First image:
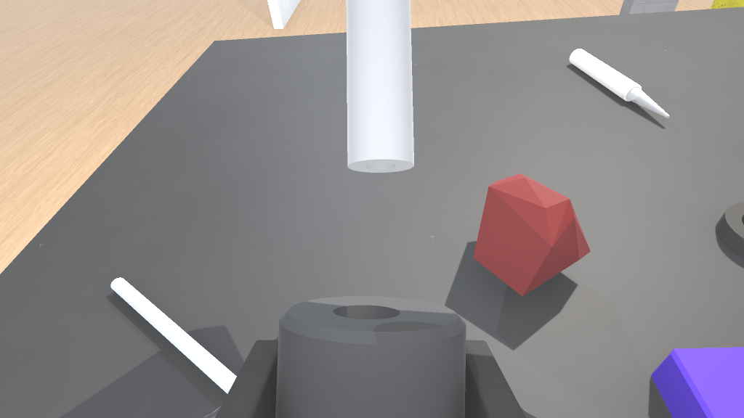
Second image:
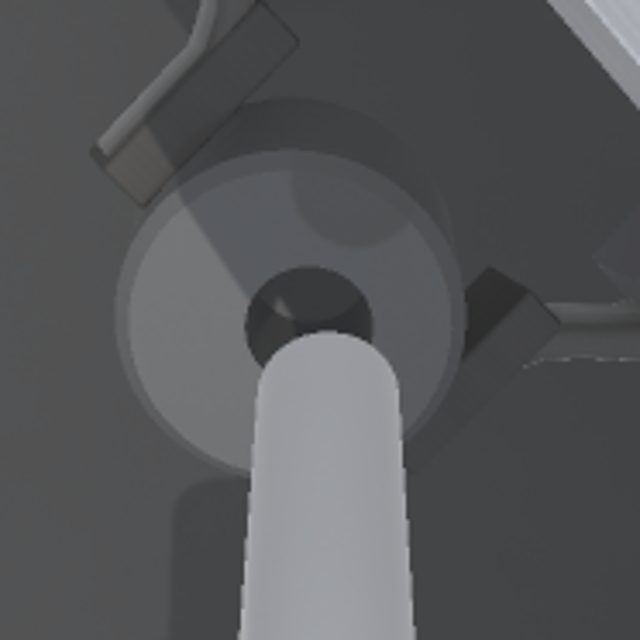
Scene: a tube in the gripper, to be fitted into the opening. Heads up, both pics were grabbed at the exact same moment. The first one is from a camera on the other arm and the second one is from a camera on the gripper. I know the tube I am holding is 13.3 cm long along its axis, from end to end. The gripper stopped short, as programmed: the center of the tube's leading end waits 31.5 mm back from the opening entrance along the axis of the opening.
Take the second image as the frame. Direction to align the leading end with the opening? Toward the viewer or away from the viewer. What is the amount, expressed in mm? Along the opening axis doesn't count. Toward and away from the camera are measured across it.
Away, 5 mm

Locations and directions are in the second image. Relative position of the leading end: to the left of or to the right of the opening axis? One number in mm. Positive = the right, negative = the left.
2

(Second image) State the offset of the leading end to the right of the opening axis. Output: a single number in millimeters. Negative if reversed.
2

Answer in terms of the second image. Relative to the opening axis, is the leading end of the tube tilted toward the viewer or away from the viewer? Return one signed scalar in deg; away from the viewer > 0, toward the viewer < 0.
-3

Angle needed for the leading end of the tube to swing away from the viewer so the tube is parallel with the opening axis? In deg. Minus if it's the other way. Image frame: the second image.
3

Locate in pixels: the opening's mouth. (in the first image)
[366, 311]

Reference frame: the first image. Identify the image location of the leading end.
[380, 166]

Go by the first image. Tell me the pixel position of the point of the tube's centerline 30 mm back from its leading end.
[378, 31]

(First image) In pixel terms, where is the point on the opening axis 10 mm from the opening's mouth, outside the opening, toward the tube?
[367, 266]

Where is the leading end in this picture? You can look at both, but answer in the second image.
[328, 397]

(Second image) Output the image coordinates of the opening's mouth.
[309, 328]

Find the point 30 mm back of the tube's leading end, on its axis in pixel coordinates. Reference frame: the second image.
[327, 553]

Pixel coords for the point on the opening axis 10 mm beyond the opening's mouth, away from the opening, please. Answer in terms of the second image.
[308, 361]

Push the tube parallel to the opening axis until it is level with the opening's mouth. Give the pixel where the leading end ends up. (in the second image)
[327, 287]

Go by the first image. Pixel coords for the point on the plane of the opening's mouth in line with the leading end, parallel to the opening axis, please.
[376, 316]

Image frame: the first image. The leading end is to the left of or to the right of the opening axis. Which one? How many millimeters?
Right, 2 mm

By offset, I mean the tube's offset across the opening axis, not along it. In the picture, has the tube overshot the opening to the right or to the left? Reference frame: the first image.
It has overshot to the right.
